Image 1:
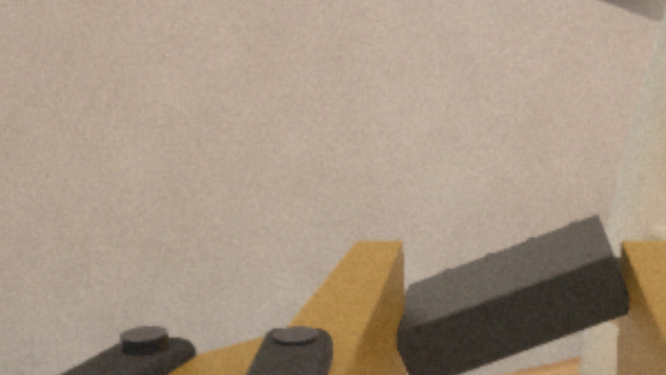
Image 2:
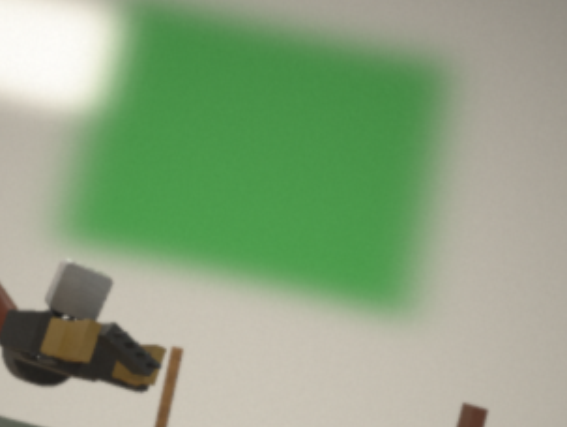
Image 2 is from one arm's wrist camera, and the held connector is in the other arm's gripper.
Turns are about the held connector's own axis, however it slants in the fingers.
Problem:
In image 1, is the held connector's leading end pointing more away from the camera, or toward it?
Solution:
Away
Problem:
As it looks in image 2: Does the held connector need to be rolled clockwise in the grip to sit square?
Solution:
No
